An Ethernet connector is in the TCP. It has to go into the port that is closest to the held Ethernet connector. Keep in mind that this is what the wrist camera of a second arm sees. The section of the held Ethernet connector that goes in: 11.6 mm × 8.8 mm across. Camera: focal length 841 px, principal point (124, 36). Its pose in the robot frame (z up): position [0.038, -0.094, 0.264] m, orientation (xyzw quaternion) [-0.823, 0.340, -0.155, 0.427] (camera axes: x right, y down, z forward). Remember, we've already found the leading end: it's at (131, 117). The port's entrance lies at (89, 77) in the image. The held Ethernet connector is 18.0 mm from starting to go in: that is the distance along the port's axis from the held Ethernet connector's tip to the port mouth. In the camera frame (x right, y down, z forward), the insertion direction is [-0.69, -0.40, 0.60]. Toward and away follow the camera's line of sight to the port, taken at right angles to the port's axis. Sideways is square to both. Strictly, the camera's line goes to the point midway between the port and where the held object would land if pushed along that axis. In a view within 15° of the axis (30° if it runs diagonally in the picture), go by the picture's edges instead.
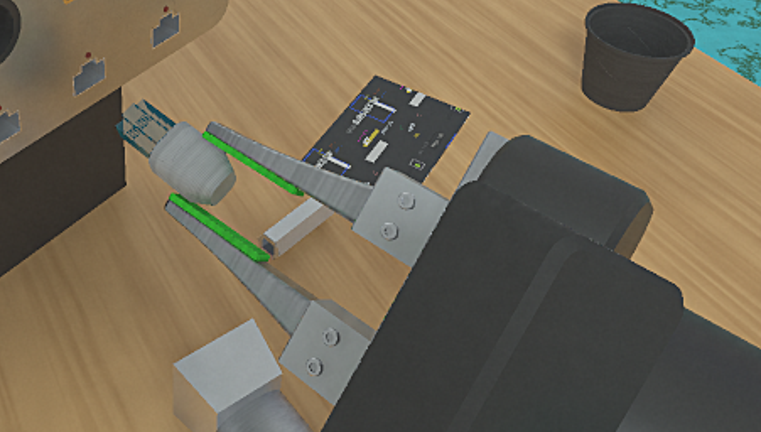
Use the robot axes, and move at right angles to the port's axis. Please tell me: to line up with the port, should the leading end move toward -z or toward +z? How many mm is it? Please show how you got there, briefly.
Move toward the bottom of the picture ≈ -3.1 mm, along [-0.79, 0.00, -0.61]
Move further from the camera ≈ -3.8 mm, along [0.61, 0.00, -0.79]
z: -3.1 × -0.61 + -3.8 × -0.79 = 4.9 mm
Answer: 4.9 mm +z
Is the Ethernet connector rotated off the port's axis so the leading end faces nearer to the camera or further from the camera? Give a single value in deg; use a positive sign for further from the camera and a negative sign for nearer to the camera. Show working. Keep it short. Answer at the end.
Leading end at (131, 117)
30 mm back along its center line: (207, 176)
If it were straight, that would be at (208, 168)
The difference has a component of 5.1 px further from the camera
At about 1.69 px/mm, that's 5.1 / 1.69 = 3.0 mm
Its rear end leans asin(3.0 / 30) = 6° that way, so its leading end points nearer to the camera
Answer: -6
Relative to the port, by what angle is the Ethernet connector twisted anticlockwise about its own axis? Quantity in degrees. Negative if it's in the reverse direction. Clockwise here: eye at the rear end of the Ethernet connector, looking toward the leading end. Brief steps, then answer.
Across its leading end, its midline runs from (117, 131) to (144, 103)
Matched to the port, that would run from (117, 127) to (145, 107)
So it's rolled about 22° anticlockwise
Answer: +22
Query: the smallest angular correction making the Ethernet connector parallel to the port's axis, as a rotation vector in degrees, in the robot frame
[-7, 0, 0]
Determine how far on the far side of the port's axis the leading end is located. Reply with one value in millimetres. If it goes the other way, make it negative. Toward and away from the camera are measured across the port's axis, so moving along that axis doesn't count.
+3.8
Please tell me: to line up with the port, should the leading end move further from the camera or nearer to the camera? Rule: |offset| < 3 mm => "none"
Nearer
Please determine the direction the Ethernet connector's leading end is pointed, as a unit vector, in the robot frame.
[-0.01, 0.99, 0.12]
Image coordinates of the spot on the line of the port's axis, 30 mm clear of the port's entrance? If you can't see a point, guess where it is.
(160, 123)
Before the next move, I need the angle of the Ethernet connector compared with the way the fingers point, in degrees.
7
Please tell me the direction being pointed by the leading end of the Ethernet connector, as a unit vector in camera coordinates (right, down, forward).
[-0.70, -0.50, 0.52]
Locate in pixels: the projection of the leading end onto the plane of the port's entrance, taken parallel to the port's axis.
(90, 90)
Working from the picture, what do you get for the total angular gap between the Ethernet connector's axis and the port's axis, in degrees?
7
